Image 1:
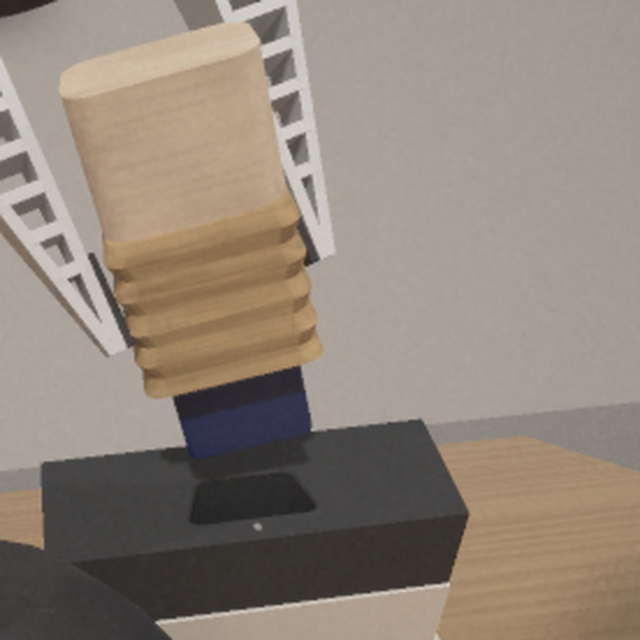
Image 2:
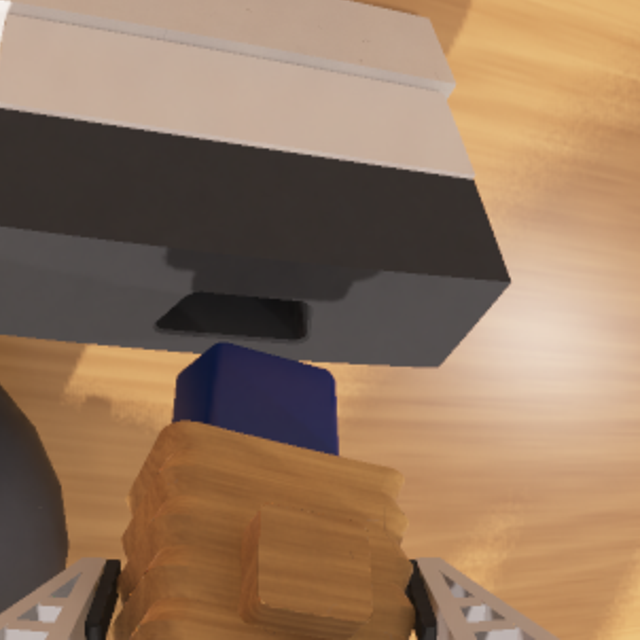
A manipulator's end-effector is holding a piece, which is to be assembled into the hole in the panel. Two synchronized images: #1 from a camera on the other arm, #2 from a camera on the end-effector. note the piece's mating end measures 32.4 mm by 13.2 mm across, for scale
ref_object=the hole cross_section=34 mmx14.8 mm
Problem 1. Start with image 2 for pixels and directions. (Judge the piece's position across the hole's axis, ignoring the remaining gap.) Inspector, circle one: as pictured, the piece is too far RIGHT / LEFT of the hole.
Right
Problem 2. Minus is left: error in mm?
3.0 mm
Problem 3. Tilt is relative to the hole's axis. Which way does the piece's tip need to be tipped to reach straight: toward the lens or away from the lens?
Toward the lens, by 12.1°.
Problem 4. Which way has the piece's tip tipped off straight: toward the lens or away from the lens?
Away from the lens, by 12.1°.
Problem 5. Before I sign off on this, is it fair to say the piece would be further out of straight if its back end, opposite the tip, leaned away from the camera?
No
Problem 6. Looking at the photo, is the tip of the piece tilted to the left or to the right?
To the right.
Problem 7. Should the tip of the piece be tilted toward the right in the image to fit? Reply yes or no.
no
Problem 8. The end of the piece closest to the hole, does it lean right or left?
It leans right.
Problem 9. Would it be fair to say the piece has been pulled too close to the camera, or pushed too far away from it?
pulled
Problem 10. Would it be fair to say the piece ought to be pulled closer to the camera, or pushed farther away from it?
pushed
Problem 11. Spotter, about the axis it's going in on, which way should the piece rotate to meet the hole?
Counterclockwise
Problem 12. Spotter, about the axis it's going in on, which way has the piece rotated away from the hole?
Clockwise
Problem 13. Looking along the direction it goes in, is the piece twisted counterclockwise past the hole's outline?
No.
